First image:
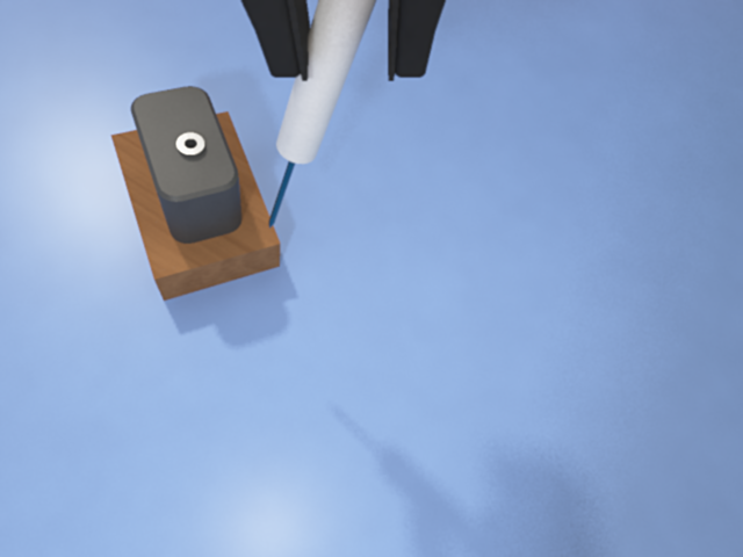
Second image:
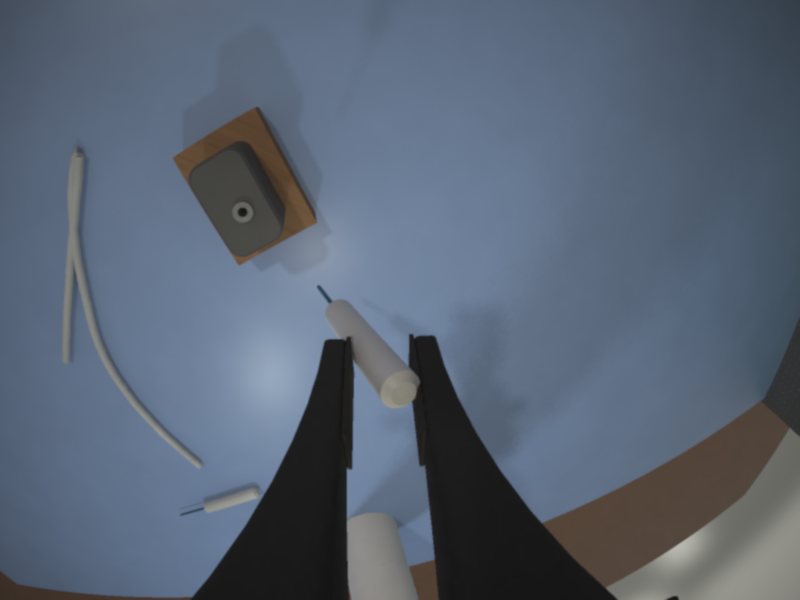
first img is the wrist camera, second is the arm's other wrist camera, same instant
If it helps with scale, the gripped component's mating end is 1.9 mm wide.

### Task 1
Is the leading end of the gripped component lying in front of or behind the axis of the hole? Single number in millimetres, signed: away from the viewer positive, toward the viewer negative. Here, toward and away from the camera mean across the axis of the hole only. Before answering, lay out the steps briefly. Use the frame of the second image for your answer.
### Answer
The second image: tip at x=317, y=285, hole at x=242, y=212
The first image: tip at x=269, y=227, hole at x=190, y=143
Let g be the gap along the axis, d the offset away from the second image's camera, and s the offset to the right in the second image
s ≈ 35.7 mm
In the second image it looks 13.8 mm out along the axis: 0.29 g + 0.9 d - 0.34 s = 13.8
In the first image it looks -27.2 mm out along the axis: 0.62 g - 0.68 d - 0.39 s = -27.2
Solving: g = 7.5 mm, d = 26.4 mm
Answer: +26.4
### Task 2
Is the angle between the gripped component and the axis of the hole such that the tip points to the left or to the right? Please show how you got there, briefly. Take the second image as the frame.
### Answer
Tip at x=317, y=285
50 mm back along its center line: x=351, y=329
If it were straight, that would be at x=326, y=350
The difference has a component of 22.6 px to the right
At about 3.03 px/mm, that's 22.6 / 3.03 = 7.5 mm
Its rear end leans asin(7.5 / 50) = 9° that way, so its tip points to the left
Answer: left
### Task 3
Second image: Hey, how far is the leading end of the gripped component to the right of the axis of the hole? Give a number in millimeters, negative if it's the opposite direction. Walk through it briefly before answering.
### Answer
Tip at x=317, y=285, hole at x=242, y=212
Gap along the axis ≈ 7.8 mm
Pushed straight in, it lands at x=316, y=278
Its miss has a component of 81.5 px to the right
Scale that way ≈ 2.28 px/mm
Offset = 81.5 / 2.28 = 35.7 mm
Answer: +35.7
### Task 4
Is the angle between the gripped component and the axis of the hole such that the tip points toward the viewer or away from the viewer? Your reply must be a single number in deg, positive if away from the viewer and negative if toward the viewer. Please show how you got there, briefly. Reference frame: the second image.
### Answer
Tip at x=317, y=285
50 mm back along its center line: x=351, y=329
If it were straight, that would be at x=326, y=350
The difference has a component of 21.2 px toward the viewer
At about 2.62 px/mm, that's 21.2 / 2.62 = 8.1 mm
Its rear end leans asin(8.1 / 50) = 9° that way, so its tip points away from the viewer
Answer: +9
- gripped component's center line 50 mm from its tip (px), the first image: x=311, y=103
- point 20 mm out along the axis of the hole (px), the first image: x=182, y=101
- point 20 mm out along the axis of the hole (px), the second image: x=235, y=226
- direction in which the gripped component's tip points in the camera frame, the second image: [-0.40, -0.31, 0.86]
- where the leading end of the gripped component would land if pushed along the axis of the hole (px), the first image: x=269, y=239
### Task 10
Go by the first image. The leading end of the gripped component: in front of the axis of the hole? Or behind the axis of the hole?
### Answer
in front
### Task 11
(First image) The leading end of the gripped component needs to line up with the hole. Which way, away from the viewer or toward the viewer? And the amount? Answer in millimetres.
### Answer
away, 39.0 mm
